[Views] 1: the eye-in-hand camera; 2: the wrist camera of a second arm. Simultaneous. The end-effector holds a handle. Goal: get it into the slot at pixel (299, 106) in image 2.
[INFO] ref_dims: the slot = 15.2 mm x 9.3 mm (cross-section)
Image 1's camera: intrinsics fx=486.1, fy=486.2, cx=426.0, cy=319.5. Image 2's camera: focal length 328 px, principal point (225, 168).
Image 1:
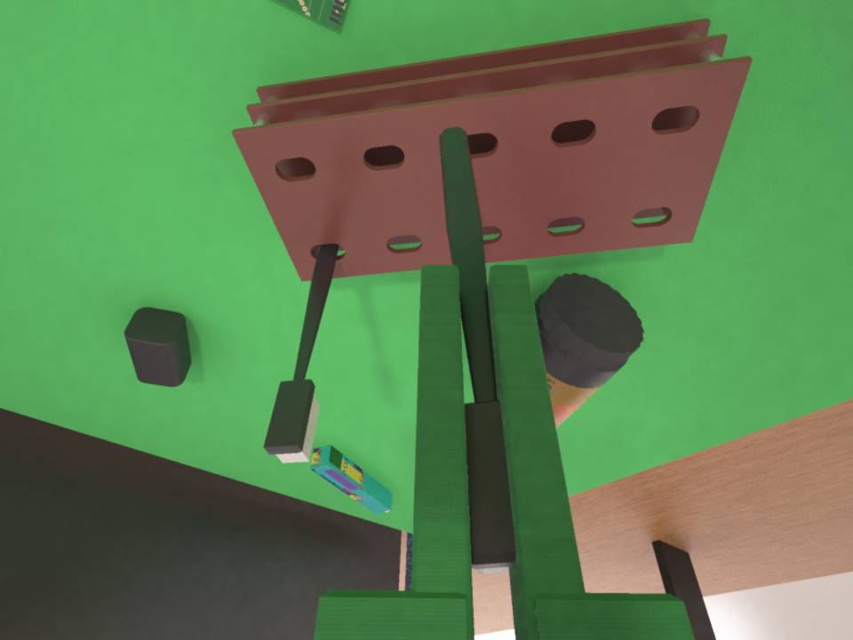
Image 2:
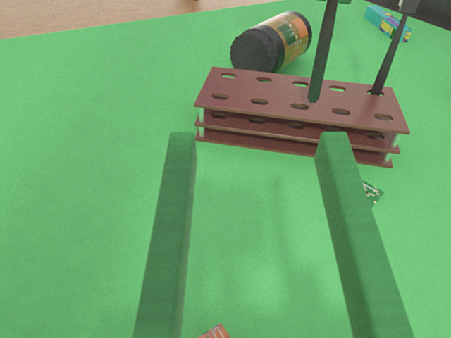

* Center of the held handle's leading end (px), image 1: (452, 130)
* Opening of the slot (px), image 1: (476, 146)
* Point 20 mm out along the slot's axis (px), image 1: (479, 177)
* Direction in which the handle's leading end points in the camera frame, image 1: [-0.02, -0.73, 0.68]
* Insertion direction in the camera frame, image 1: [0.02, -0.75, 0.66]
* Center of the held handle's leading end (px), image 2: (312, 102)
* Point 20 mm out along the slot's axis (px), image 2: (304, 84)
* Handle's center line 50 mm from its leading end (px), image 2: (325, 36)
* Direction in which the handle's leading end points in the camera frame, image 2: [0.01, 0.73, 0.68]
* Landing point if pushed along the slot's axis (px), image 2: (308, 116)
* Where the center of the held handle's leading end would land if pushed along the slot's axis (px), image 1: (451, 110)
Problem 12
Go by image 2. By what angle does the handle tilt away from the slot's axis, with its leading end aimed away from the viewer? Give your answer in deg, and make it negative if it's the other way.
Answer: 1
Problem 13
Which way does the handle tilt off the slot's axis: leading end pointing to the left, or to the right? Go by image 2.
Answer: Right
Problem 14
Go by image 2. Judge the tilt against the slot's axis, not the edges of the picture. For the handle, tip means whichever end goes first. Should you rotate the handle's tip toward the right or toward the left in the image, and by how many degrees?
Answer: Toward the left, 2°
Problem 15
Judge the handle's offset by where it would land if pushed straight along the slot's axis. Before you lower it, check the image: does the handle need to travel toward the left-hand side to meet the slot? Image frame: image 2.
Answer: Yes
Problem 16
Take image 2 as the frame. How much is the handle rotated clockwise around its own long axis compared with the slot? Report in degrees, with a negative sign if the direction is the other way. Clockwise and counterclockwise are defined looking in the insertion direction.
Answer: 0
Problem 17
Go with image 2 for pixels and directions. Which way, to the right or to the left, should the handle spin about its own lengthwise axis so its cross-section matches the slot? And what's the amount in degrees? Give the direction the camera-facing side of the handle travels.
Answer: 0 degrees
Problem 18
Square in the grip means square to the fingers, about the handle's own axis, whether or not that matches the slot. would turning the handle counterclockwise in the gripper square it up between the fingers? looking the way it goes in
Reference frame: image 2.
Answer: no
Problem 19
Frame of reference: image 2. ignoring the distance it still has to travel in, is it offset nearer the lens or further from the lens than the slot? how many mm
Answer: nearer the lens, 13.1 mm
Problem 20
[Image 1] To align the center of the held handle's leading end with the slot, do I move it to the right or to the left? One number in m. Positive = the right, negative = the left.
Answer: 0.0077
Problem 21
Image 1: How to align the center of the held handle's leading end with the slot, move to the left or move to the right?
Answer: Right
